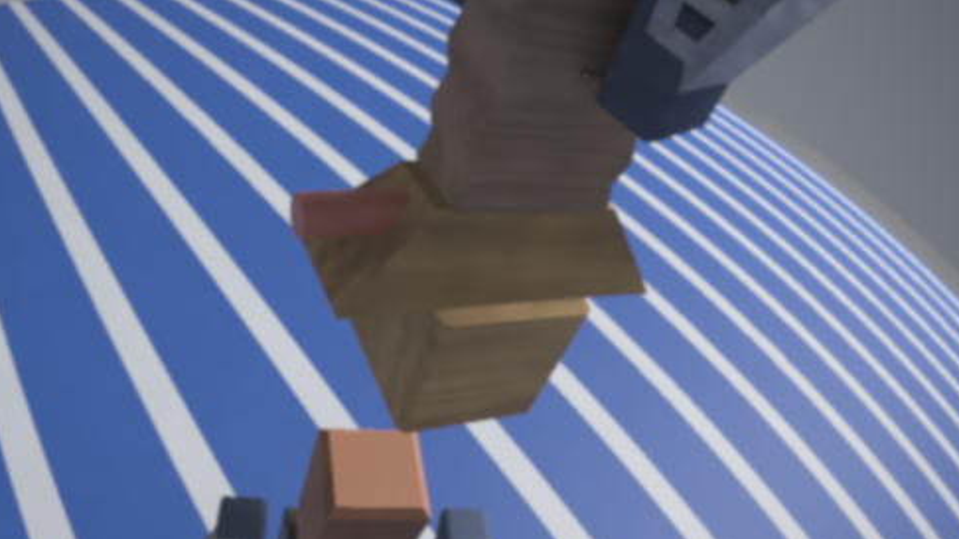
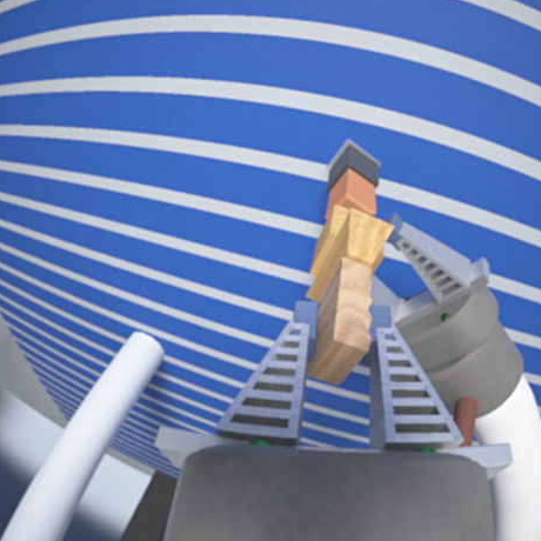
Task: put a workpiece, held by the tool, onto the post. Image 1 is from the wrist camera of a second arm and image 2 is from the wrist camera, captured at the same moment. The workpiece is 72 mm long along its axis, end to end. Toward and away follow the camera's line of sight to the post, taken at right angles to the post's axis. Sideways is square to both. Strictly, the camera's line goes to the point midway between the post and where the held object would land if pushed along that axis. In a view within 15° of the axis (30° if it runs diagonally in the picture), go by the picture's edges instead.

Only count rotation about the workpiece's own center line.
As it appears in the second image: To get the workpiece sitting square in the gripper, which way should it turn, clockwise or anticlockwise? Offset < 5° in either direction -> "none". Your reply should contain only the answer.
anticlockwise
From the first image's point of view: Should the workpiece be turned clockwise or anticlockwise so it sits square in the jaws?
anticlockwise
